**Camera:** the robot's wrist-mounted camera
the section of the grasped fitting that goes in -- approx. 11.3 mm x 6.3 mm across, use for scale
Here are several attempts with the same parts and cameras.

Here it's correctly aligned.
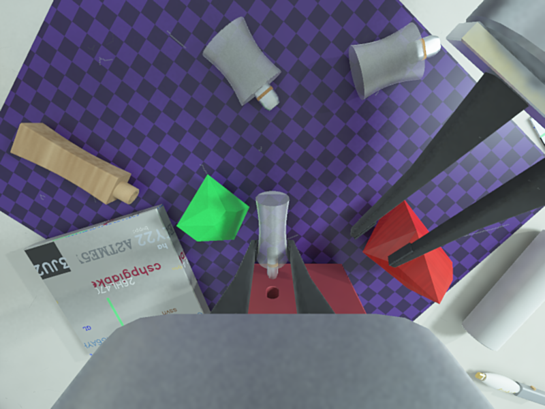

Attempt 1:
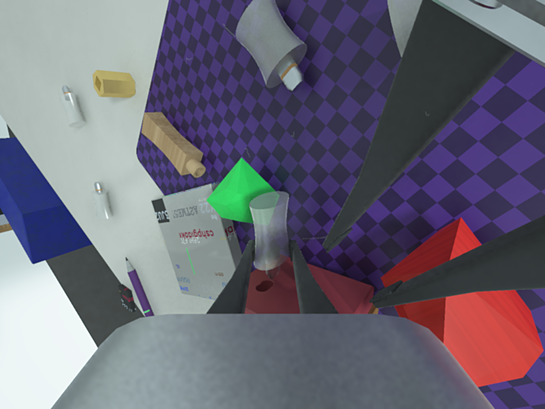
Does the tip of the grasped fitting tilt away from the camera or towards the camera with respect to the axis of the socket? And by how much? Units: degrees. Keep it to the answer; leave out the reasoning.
1 degree away
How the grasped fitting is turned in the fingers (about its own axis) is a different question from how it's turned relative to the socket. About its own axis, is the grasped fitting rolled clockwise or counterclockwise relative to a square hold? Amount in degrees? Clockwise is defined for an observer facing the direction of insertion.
26 degrees clockwise
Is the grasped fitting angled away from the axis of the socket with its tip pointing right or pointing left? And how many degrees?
1 degree right
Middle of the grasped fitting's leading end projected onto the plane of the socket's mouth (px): [273, 279]
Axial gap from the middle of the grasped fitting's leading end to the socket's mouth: 3 mm

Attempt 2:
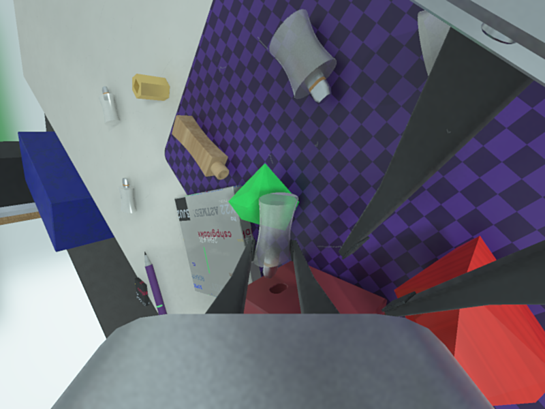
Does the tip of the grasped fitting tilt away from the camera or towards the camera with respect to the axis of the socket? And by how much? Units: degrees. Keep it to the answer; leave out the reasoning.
0 degrees
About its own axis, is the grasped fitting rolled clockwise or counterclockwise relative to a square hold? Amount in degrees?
29 degrees clockwise
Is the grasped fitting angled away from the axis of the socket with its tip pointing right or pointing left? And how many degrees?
5 degrees left
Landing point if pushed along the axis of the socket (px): [269, 285]
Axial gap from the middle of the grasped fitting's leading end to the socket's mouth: 7 mm

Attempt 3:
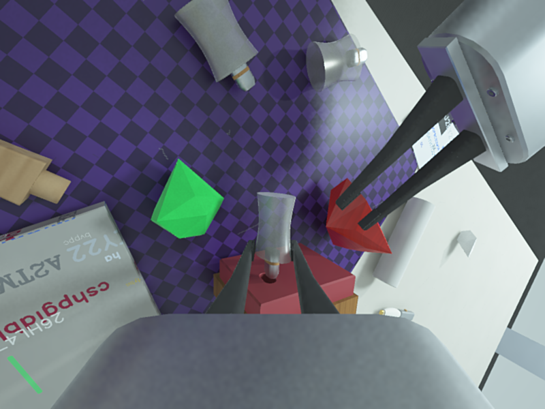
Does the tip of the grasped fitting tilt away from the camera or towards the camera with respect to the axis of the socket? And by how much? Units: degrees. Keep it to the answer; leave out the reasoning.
7 degrees towards
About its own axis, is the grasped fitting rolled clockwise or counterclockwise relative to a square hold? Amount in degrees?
28 degrees counterclockwise
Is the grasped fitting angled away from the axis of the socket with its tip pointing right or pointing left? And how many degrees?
0 degrees
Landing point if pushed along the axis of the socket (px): [270, 279]
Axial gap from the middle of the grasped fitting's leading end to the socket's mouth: 2 mm

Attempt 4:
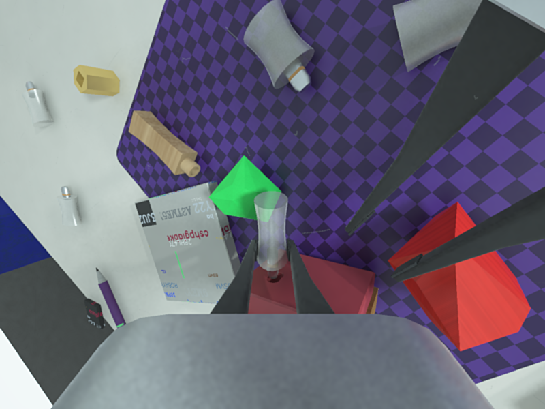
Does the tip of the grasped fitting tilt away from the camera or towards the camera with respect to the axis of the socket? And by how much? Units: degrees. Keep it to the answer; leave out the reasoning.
3 degrees away
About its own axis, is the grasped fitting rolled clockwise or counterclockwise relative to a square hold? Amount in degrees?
0 degrees
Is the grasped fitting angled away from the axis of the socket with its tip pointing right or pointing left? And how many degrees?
2 degrees right
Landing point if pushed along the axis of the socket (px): [273, 276]
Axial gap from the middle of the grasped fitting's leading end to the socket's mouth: 1 mm
